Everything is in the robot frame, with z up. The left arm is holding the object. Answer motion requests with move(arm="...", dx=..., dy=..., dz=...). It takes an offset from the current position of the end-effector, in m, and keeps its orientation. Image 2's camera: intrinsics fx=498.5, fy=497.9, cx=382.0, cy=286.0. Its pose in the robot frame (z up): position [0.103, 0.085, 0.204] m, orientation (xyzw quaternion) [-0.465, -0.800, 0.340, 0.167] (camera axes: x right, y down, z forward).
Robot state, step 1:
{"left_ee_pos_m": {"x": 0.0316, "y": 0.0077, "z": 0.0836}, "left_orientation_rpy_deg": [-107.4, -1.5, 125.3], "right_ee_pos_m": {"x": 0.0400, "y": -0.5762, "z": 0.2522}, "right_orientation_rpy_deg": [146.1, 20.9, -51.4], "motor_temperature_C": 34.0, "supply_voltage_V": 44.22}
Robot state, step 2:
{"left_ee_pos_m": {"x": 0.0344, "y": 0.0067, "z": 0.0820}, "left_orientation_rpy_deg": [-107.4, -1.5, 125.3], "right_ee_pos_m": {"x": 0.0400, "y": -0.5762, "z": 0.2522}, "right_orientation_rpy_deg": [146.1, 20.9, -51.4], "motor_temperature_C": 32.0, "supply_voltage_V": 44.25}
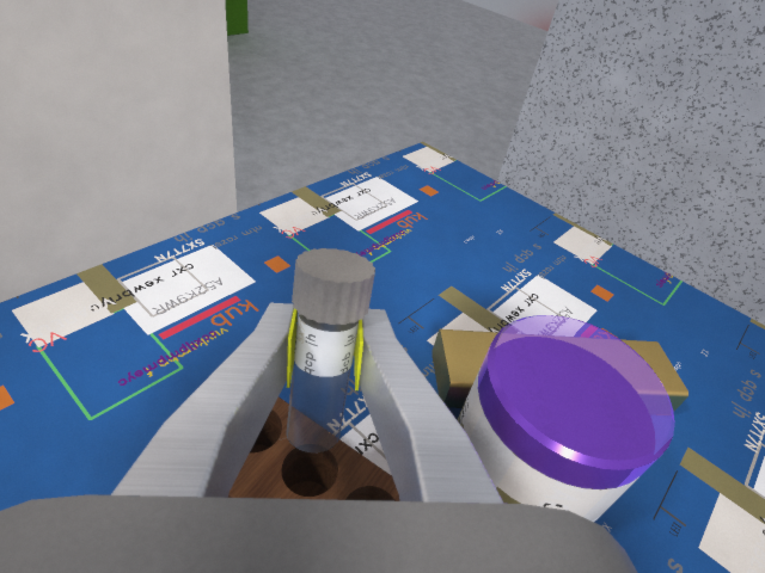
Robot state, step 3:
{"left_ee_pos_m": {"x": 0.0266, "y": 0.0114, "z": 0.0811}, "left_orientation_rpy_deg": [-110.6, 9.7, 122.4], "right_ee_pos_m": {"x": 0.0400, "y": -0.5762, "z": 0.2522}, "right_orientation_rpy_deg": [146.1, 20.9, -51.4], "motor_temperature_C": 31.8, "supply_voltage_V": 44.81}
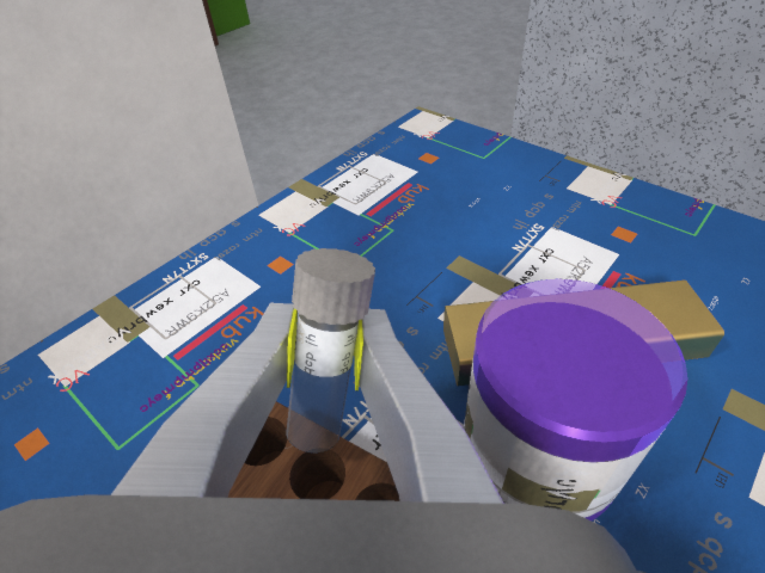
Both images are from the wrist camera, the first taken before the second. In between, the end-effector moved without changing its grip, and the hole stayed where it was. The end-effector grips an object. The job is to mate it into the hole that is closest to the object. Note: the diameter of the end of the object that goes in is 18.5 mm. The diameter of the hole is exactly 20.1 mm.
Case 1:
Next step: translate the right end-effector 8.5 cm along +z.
move(arm="right", dx=0.0000, dy=0.0000, dz=0.0850)
